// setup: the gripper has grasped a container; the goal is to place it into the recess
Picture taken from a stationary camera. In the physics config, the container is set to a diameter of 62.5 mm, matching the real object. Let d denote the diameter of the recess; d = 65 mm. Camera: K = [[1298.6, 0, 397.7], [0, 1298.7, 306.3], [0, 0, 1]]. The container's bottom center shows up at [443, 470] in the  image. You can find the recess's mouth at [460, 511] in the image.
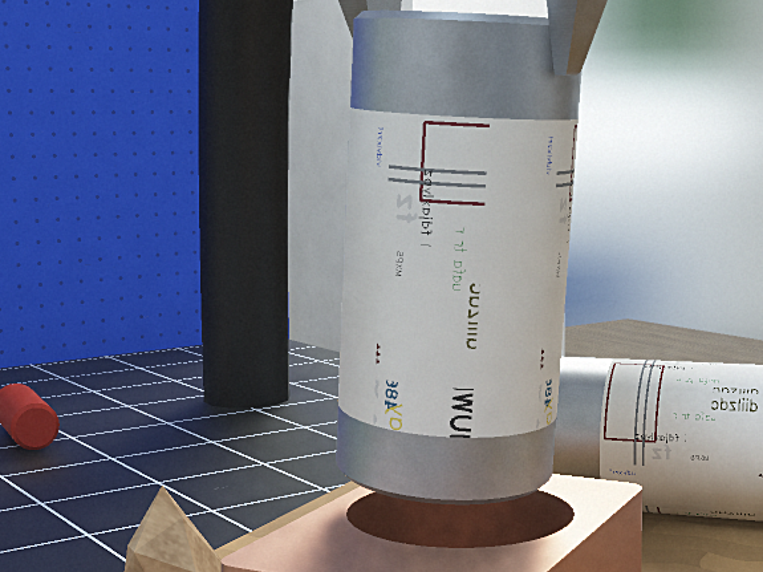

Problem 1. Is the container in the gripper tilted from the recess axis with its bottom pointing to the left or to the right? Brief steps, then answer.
Bottom at [443, 470]
50 mm back along its center line: [453, 300]
If it were straight, that would be at [441, 299]
The difference has a component of 11.2 px to the right
At about 3.54 px/mm, that's 11.2 / 3.54 = 3.2 mm
Its upper end leans asin(3.2 / 50) = 4° that way, so its bottom points to the left
Answer: Left
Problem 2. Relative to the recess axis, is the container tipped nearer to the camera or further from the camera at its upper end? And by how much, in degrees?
Nearer, 3°
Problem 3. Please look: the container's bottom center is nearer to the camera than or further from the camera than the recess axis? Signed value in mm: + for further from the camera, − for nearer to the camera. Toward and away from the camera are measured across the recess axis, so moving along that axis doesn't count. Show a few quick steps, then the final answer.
Bottom at [443, 470], recess at [460, 511]
Gap along the axis ≈ 10.3 mm
Pushed straight in, it lands at [443, 505]
Its miss has a component of 6.1 px further from the camera
Scale that way ≈ 1.02 px/mm
Offset = 6.1 / 1.02 = 6.0 mm
Answer: +6.0
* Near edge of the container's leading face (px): [442, 504]
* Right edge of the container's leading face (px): [544, 476]
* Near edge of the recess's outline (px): [461, 547]
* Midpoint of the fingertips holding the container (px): [467, 79]
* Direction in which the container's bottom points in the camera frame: [-0.05, 0.98, 0.19]
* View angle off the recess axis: 73°
